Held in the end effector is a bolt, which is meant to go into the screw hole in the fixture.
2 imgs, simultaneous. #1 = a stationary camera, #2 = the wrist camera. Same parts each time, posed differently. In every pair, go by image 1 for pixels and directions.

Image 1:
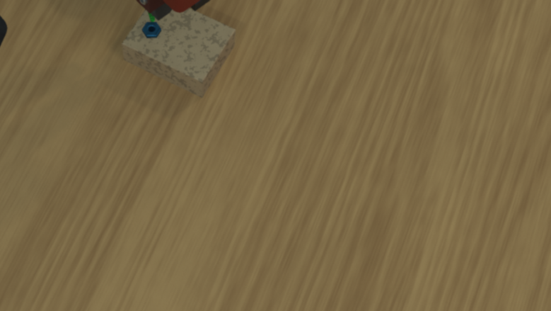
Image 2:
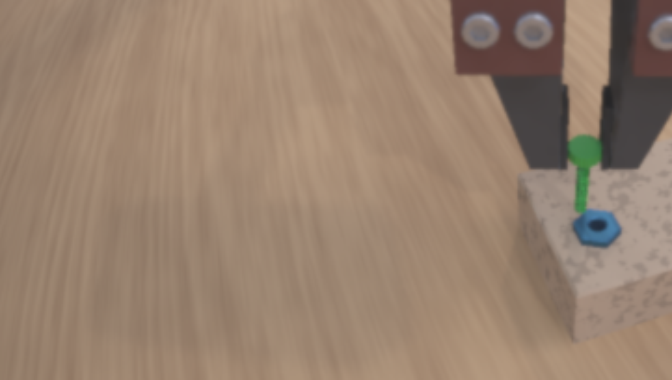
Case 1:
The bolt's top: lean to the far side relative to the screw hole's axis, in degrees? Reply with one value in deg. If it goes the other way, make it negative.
-5

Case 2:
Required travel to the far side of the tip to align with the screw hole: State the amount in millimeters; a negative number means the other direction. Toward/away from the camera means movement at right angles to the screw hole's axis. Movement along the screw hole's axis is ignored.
-5.5
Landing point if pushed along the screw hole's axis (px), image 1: [152, 20]

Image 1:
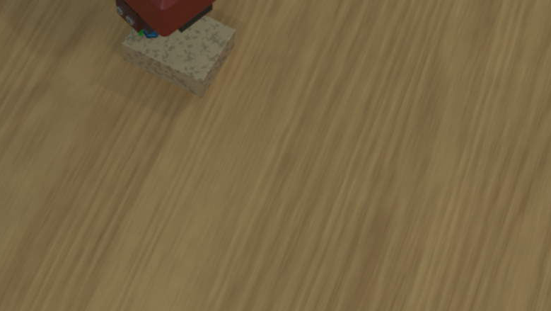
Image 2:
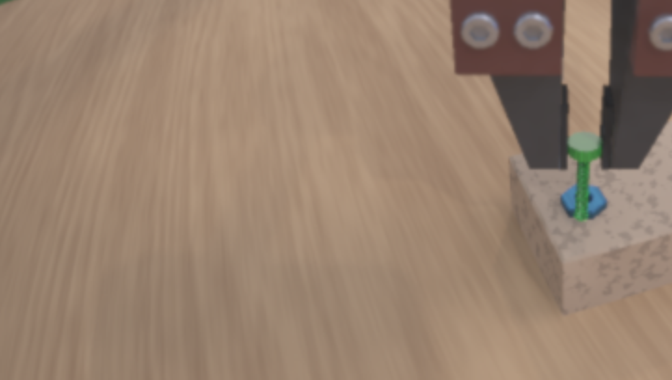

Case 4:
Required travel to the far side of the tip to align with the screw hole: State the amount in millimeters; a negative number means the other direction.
3.5
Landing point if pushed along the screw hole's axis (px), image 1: [140, 34]

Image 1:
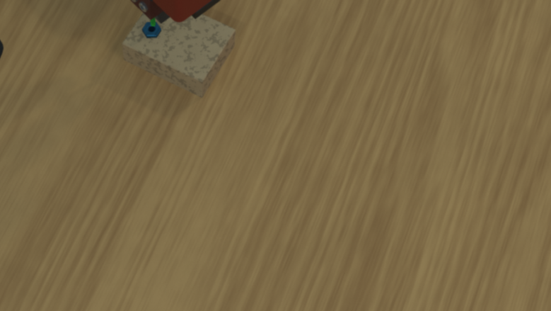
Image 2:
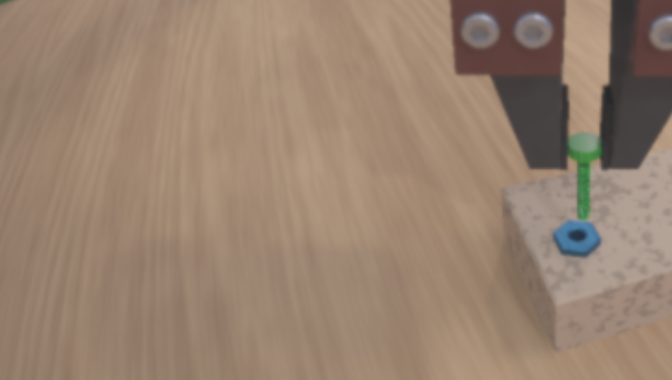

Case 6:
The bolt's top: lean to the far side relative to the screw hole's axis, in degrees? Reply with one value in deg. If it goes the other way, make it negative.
0

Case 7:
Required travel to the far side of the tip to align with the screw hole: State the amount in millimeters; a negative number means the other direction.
0.7
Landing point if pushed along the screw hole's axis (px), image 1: [153, 29]

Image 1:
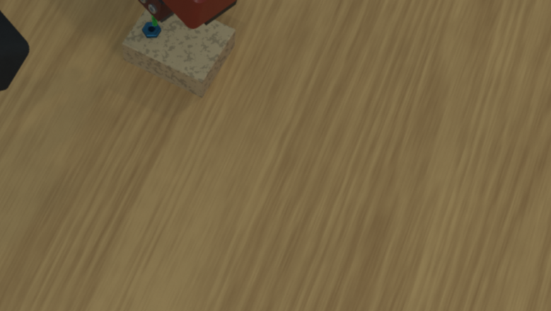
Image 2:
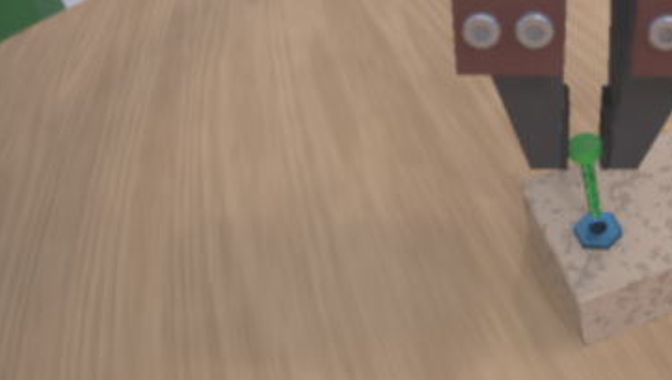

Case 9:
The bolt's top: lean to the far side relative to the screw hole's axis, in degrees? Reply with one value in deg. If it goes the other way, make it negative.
3

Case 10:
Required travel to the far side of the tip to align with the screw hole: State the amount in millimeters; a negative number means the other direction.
-1.9
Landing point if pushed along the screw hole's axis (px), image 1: [155, 25]

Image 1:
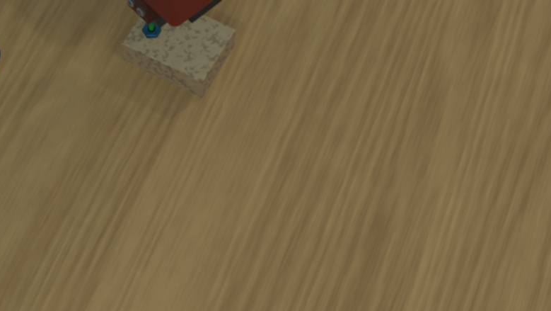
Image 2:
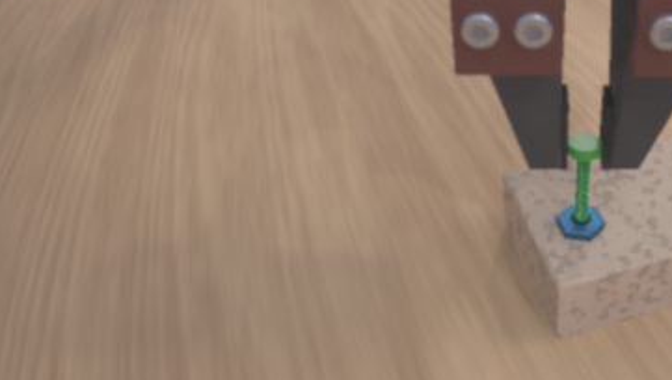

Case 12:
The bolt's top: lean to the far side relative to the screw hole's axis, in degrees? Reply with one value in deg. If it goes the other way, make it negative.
0

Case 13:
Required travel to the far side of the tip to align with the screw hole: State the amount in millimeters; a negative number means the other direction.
0.0
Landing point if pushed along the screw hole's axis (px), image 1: [151, 28]

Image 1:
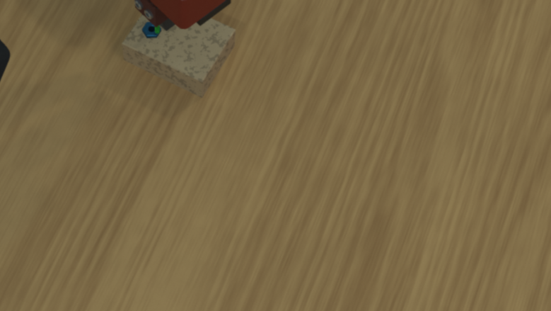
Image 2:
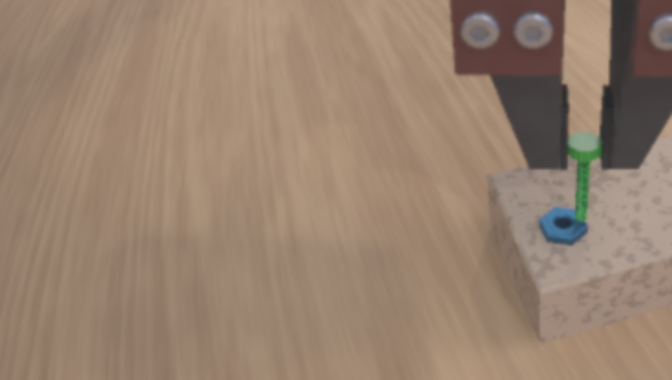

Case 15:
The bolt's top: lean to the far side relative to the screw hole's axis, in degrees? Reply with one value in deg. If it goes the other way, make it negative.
0

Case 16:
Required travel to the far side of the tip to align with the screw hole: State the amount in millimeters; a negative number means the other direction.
2.5
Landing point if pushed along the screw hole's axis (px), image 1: [157, 31]
